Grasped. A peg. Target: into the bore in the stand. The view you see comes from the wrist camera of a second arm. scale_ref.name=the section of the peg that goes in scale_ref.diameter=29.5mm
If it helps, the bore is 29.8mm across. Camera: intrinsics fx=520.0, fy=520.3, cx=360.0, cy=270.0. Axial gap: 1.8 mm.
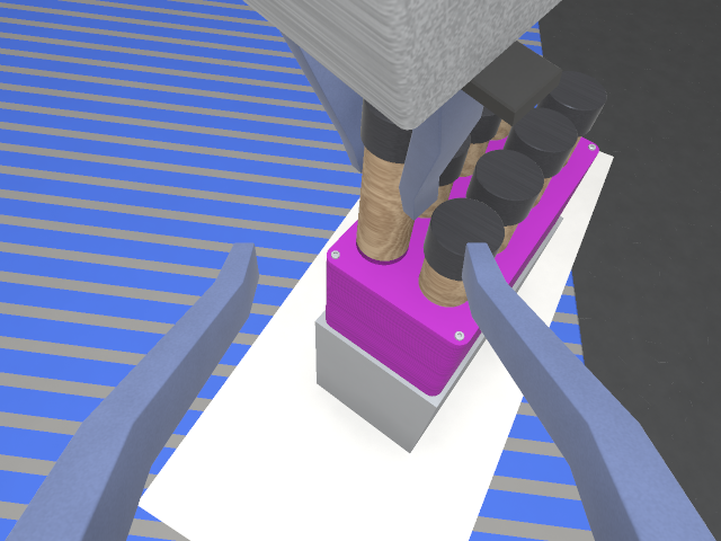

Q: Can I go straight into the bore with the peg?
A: Yes. It's lined up and straight, so slide it straight in.

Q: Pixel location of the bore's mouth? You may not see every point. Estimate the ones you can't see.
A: (382, 242)

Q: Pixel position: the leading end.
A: (382, 241)

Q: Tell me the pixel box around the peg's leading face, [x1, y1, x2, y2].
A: [359, 223, 405, 260]

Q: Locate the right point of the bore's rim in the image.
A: (408, 247)

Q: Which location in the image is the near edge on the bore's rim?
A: (378, 264)

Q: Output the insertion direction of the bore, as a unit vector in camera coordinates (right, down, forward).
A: [-0.06, 0.54, 0.84]

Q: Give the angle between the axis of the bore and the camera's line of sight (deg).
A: 36.3°

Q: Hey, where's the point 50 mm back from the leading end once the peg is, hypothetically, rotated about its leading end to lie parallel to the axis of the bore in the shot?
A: (392, 179)

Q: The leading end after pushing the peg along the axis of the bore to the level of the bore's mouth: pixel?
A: (382, 242)
